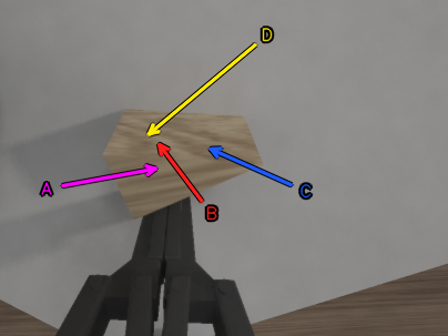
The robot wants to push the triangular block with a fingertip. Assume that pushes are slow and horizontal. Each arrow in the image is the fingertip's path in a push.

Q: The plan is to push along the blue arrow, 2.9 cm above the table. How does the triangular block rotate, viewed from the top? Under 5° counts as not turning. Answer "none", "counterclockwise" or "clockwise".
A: counterclockwise
